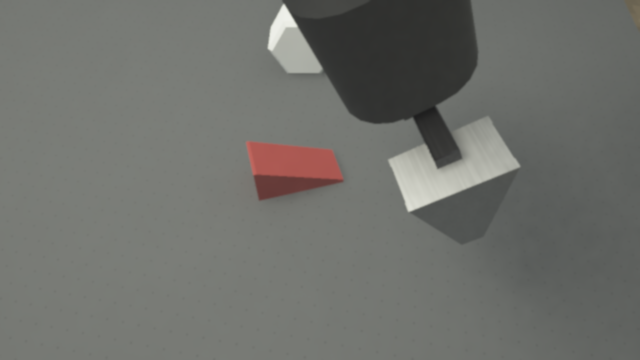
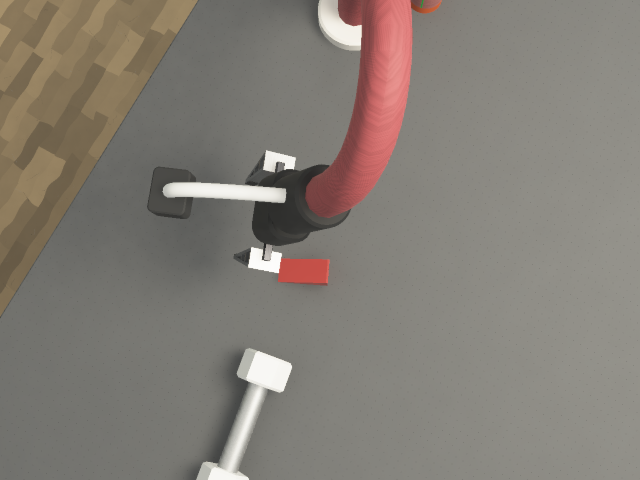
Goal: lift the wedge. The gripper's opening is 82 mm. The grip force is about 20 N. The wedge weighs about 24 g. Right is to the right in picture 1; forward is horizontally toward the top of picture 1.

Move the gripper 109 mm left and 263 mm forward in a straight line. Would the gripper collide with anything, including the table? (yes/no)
yes
